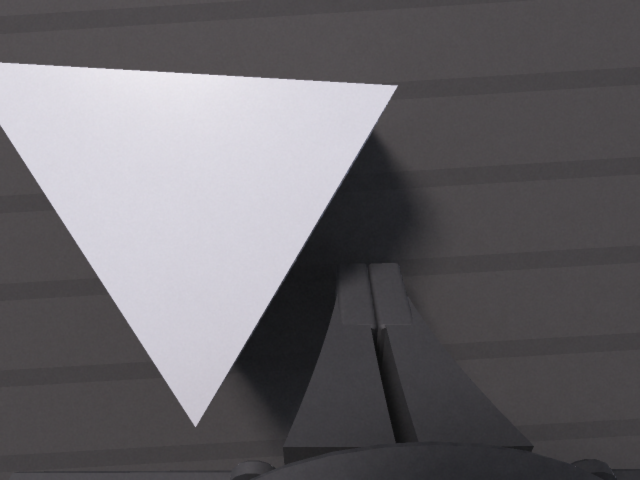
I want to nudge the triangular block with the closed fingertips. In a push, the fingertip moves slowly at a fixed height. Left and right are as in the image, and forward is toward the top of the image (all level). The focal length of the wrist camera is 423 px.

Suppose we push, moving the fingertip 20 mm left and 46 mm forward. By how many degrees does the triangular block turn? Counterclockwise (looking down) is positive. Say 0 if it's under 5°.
25

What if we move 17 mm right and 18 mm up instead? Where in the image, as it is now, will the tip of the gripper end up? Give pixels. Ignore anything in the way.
[466, 312]

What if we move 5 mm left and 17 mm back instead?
[343, 369]

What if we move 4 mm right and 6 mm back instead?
[384, 321]
